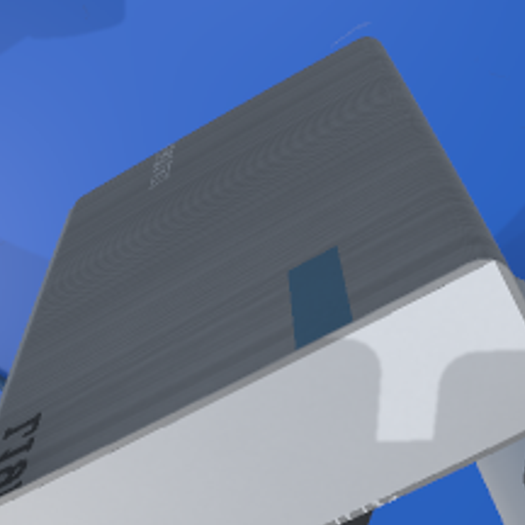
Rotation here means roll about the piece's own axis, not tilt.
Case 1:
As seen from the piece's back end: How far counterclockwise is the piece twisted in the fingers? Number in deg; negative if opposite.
30
